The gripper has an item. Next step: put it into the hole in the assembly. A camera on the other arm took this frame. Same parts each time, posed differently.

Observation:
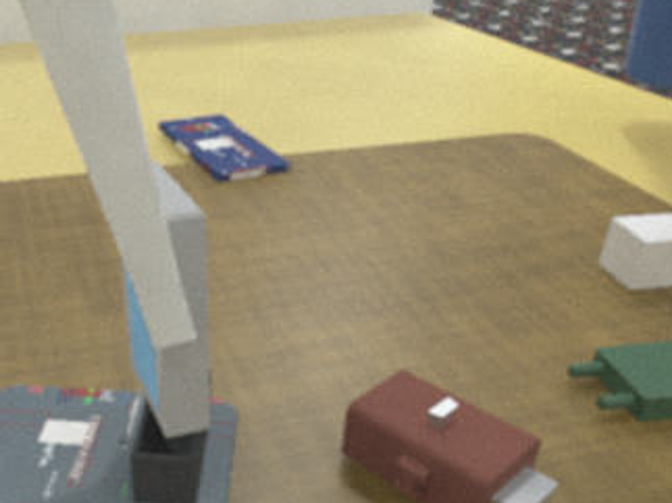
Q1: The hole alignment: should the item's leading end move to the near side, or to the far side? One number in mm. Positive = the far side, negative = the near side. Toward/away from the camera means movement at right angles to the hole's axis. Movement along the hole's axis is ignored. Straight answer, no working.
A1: -2.5
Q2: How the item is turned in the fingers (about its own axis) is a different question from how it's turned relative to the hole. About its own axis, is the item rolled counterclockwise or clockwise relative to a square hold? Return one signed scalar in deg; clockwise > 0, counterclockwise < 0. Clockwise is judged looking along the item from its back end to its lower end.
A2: -10
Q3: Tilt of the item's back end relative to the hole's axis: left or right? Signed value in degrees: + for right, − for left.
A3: -1

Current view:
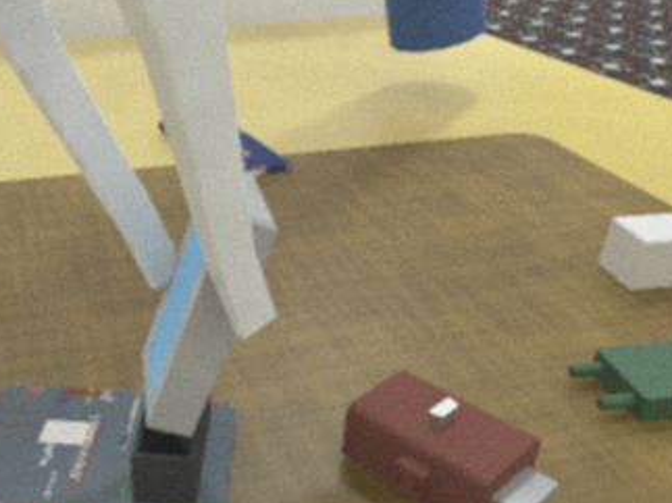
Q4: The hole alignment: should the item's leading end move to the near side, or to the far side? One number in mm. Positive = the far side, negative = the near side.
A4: -1.1
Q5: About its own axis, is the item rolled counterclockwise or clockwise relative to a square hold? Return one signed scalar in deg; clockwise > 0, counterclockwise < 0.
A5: 22
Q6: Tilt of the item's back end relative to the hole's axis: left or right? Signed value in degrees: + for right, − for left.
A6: 20

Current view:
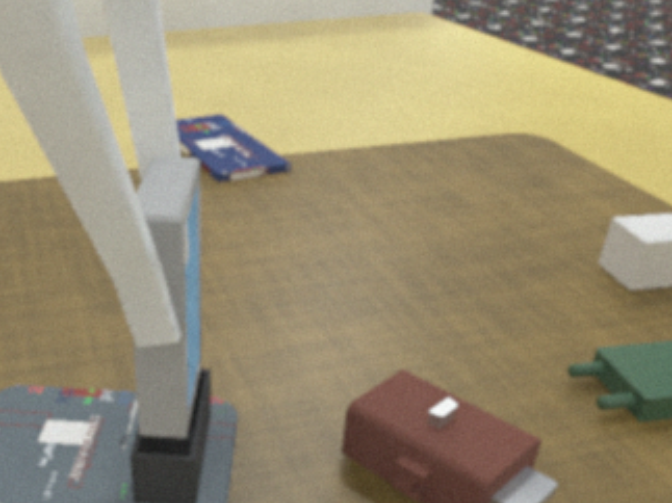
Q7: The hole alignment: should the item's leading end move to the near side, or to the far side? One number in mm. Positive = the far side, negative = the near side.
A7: 0.0
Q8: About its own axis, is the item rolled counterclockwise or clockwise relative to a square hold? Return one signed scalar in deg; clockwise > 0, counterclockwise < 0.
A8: 0
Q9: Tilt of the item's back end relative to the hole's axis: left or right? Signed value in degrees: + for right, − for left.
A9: 0

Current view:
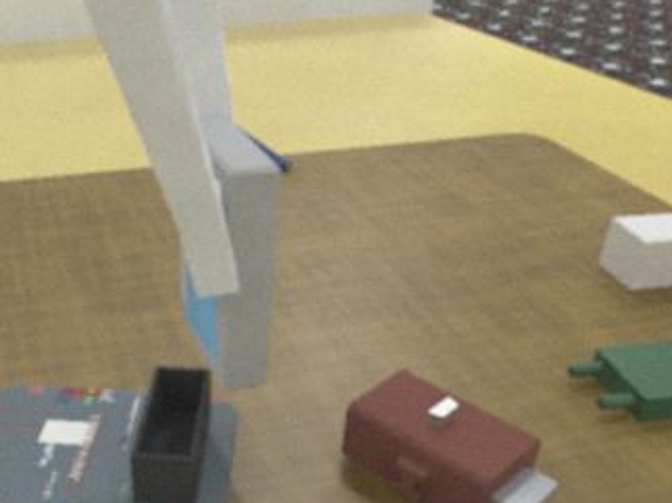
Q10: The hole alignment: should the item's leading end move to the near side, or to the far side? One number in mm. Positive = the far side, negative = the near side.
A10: -10.0
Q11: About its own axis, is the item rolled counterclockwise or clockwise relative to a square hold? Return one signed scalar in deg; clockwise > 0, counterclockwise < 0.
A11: -25
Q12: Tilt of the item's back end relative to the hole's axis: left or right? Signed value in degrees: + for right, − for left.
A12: 1
